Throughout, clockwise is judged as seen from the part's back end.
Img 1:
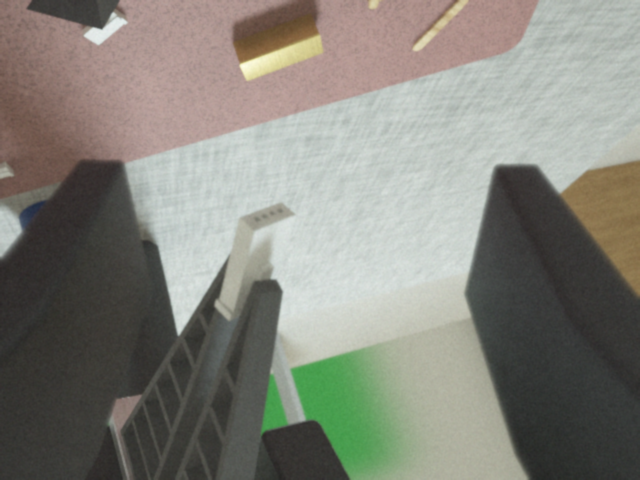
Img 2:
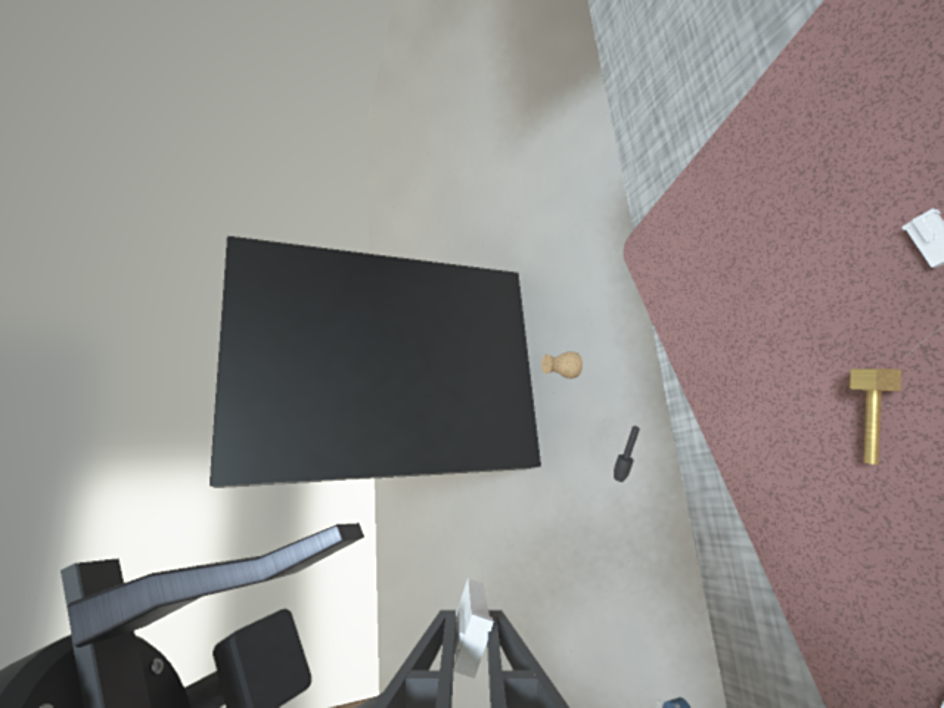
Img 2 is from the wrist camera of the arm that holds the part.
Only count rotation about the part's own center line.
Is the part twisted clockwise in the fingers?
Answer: yes
